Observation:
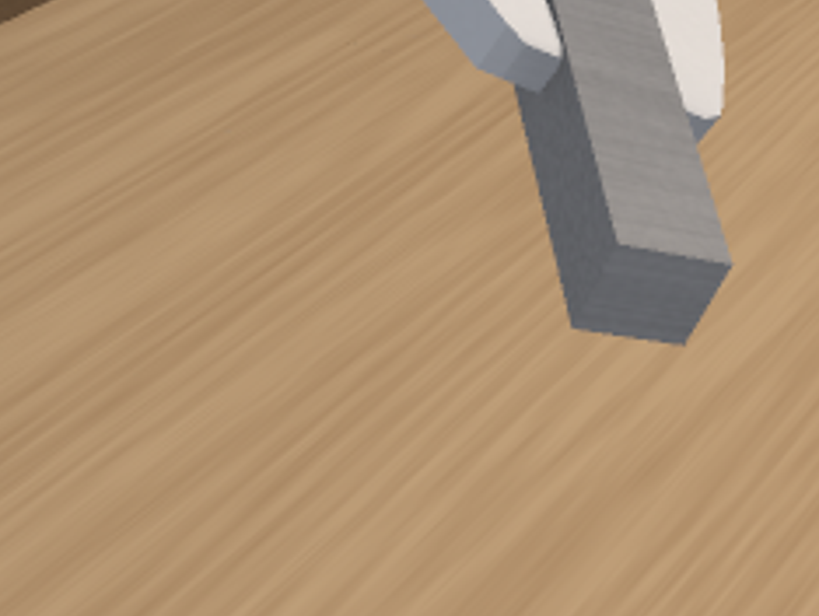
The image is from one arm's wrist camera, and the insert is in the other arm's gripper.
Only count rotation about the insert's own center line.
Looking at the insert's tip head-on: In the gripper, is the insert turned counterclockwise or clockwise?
counterclockwise

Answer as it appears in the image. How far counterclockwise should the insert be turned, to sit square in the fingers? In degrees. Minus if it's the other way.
-13

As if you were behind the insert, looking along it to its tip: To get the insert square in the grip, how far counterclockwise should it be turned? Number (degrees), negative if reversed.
+13

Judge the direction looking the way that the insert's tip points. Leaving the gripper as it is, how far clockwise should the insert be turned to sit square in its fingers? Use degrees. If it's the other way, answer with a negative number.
-13
